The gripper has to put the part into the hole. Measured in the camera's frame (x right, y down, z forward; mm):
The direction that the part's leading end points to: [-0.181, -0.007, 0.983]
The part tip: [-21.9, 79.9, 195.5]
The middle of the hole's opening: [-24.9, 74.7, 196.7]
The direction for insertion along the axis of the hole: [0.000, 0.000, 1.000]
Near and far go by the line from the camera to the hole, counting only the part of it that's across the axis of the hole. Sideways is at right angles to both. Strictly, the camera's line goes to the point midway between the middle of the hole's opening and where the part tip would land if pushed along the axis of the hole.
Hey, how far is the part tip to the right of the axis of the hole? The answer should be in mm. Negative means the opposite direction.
+4.4

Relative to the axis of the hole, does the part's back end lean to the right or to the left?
right

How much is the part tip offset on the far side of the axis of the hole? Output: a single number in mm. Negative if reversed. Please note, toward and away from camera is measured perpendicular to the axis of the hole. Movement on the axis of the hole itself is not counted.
+4.1
